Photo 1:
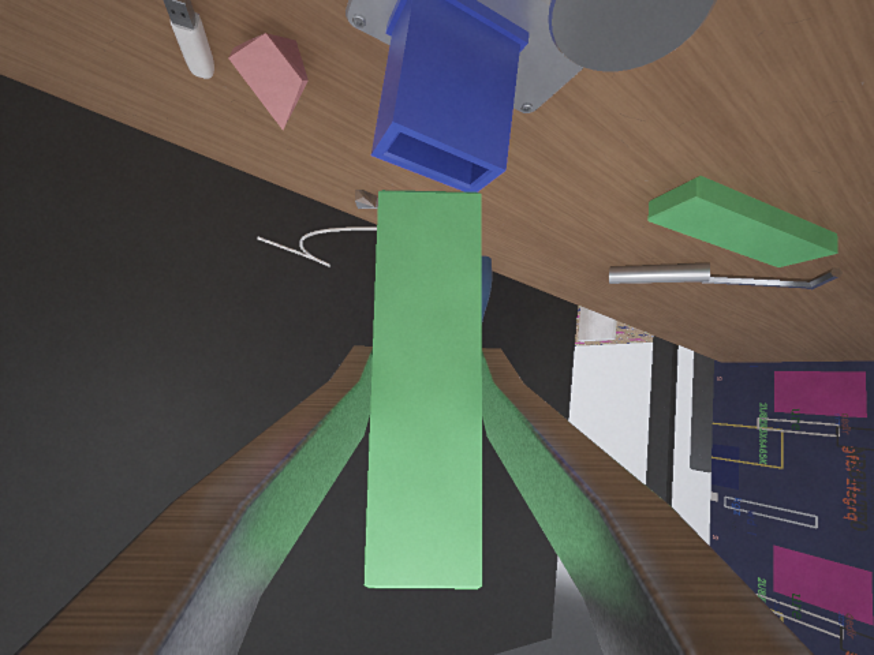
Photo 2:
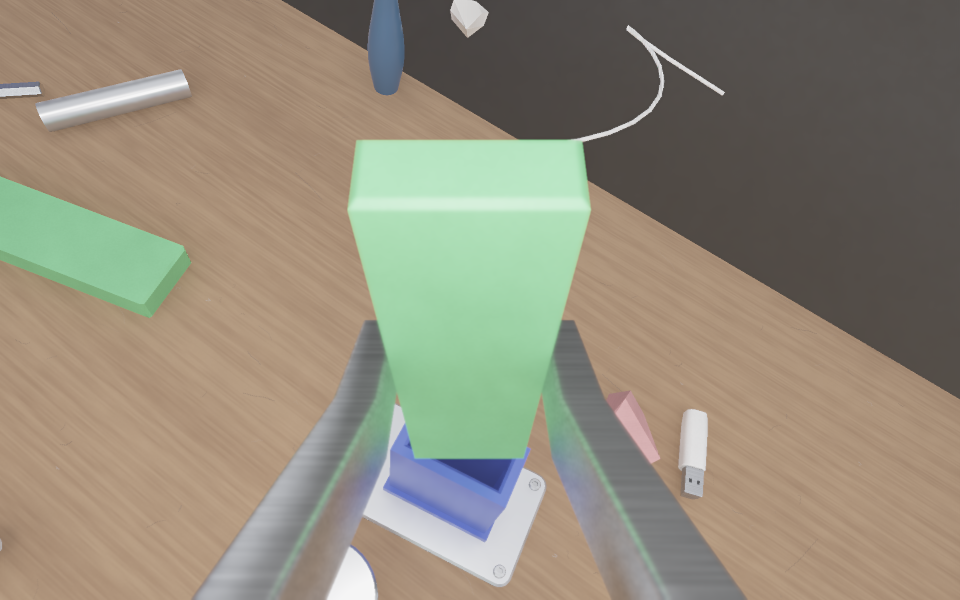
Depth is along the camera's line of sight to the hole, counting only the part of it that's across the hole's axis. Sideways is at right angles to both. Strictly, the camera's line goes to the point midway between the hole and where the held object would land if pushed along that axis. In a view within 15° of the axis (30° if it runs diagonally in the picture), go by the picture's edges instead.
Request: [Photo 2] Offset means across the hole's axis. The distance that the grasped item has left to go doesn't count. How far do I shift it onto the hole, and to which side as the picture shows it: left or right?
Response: 1 mm to the left
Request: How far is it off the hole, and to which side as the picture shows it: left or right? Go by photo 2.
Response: 1 mm to the right
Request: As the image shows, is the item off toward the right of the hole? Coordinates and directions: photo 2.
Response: Yes
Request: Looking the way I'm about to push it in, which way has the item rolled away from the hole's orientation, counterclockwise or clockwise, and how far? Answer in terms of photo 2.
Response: Counterclockwise, 25°.
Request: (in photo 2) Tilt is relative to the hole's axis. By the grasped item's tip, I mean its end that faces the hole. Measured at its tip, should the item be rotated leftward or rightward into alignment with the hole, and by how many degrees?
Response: Leftward, 7°
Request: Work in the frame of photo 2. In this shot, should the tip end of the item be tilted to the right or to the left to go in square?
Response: It should be tilted to the left.
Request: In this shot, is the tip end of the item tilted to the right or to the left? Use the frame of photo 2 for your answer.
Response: It's tilted to the right.
